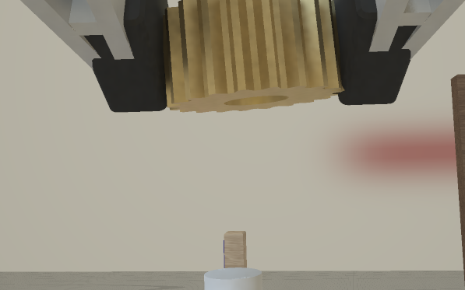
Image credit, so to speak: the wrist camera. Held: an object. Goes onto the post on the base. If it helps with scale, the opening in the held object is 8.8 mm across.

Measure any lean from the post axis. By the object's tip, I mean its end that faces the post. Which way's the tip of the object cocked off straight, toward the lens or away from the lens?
Toward
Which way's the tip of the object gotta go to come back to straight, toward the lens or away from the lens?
Away
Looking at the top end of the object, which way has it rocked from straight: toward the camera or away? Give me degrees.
Away from the camera, 2°
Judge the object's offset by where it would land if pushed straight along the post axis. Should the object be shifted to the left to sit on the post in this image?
Yes
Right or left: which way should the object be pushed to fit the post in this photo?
It should be pushed to the left.
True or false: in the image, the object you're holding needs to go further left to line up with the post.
True
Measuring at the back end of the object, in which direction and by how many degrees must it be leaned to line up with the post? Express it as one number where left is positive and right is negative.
-4°
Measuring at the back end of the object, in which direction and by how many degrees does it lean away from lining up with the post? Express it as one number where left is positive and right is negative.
+4°
